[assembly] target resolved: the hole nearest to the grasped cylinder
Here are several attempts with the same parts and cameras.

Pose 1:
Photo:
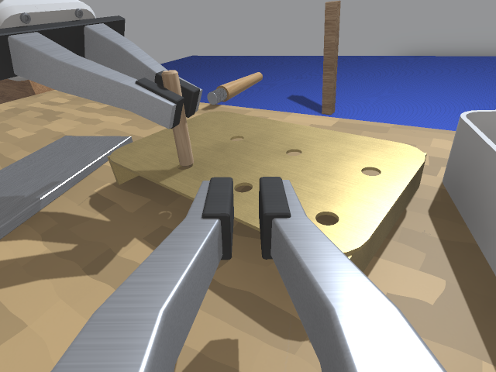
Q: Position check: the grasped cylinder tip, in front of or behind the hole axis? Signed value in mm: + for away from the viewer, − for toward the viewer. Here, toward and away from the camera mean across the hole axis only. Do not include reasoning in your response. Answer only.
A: +1
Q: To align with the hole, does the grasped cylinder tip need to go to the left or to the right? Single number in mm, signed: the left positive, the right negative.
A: +1
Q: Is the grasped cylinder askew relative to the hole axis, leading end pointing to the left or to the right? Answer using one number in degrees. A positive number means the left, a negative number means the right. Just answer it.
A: +2
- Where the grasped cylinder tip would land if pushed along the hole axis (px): (187, 165)
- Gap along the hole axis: 0 mm

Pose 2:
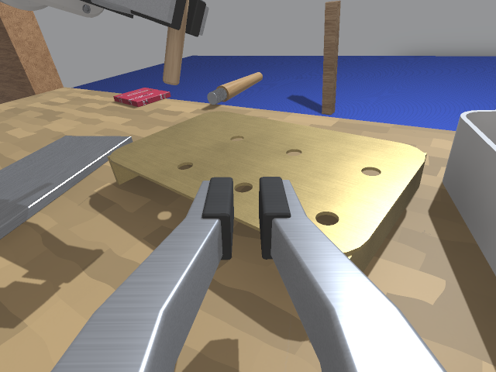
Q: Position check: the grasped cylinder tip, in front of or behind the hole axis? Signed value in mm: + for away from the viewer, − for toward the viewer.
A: +3
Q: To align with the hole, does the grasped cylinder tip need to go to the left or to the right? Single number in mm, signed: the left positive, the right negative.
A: +2
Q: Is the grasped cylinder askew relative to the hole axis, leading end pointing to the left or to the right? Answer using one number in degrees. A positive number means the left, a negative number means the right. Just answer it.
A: +19
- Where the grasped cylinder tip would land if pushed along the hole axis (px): (188, 163)
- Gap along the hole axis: 48 mm

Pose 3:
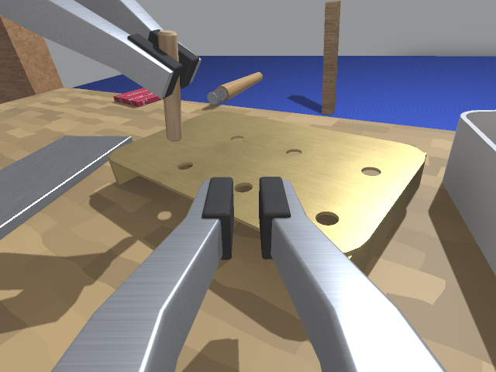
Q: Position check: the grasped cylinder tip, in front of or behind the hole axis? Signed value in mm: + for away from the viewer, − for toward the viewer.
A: -6
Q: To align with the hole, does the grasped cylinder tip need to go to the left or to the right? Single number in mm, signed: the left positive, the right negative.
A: -2
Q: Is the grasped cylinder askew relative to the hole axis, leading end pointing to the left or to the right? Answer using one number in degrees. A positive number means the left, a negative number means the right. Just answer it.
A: +8
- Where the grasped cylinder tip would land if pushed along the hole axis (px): (182, 170)
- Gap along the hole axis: 20 mm

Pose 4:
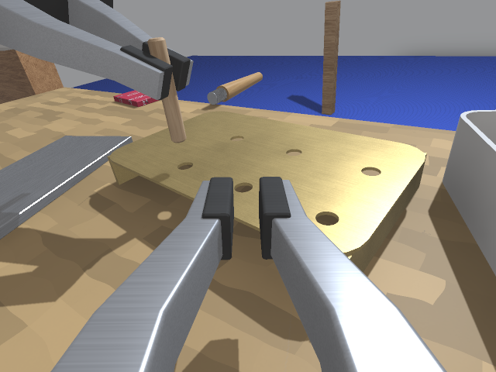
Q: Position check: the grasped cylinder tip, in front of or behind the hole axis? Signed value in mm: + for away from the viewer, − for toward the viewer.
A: 0
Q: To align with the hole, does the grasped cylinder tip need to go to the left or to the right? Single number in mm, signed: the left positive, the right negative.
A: 0
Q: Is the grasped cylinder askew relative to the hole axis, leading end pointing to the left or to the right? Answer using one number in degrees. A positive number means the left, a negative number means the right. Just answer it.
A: 0
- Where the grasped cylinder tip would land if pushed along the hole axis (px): (185, 165)
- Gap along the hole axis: 16 mm

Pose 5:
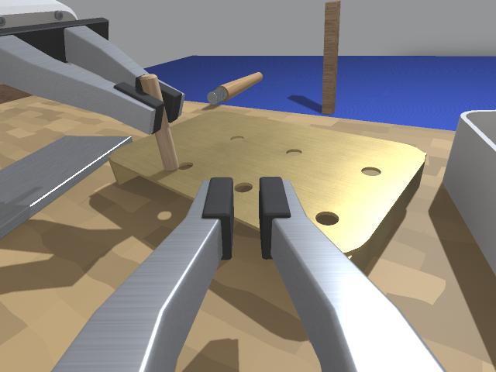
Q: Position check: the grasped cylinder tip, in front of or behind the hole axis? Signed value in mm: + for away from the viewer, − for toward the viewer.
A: -1
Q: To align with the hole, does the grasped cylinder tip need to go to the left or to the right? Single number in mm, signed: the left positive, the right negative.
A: -8
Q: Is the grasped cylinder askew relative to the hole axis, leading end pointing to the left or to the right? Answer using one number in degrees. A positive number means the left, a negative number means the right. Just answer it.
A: 0
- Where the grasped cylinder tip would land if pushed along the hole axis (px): (172, 169)
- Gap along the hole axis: 0 mm

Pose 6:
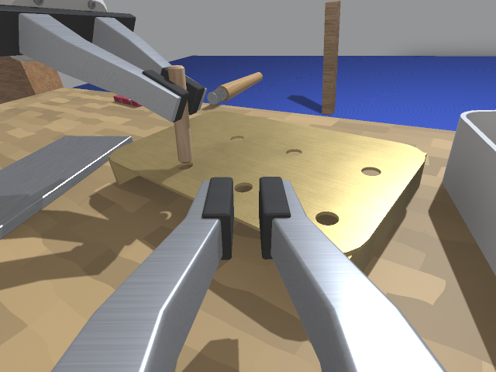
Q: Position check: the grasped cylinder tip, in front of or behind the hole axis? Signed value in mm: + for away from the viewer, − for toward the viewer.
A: +1
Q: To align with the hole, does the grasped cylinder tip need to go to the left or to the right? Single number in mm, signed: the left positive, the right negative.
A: +1
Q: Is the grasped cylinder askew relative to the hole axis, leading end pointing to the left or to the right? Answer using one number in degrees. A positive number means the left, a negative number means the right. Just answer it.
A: +6
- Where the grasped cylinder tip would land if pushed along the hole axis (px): (186, 164)
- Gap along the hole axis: 3 mm

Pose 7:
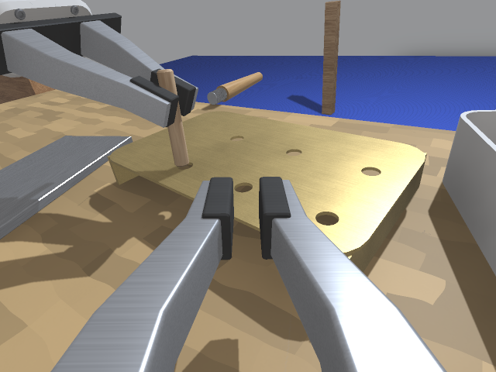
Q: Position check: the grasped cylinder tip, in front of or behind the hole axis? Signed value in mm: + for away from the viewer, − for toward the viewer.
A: -1
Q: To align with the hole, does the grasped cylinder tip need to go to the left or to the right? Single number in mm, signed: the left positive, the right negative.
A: -2
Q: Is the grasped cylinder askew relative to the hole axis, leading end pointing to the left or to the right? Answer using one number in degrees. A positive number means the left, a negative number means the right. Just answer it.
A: +2
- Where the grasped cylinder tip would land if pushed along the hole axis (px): (182, 166)
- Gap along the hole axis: 1 mm

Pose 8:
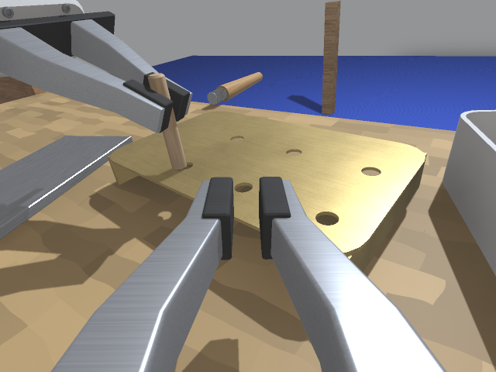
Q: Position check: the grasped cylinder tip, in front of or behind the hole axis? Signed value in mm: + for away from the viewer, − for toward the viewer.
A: -2
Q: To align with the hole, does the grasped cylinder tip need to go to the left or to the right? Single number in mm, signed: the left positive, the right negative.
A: -3
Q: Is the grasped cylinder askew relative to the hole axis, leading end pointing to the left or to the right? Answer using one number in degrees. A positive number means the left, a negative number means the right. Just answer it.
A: -1
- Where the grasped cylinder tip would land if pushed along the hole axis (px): (180, 168)
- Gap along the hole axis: 0 mm
